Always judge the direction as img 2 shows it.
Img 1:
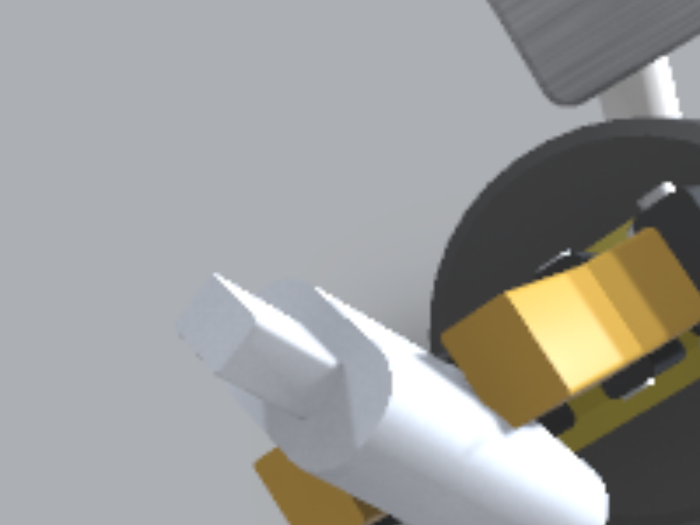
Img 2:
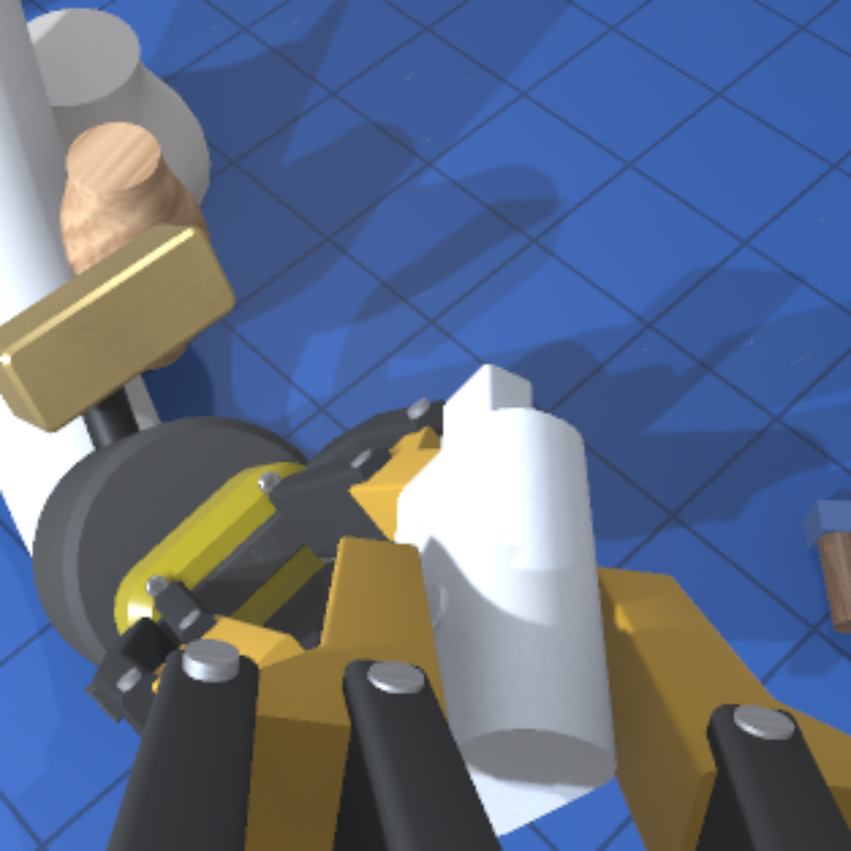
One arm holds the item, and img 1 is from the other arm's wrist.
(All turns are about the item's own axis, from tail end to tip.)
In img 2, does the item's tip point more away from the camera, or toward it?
Away
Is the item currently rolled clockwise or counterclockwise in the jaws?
Clockwise
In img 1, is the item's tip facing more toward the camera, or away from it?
Toward
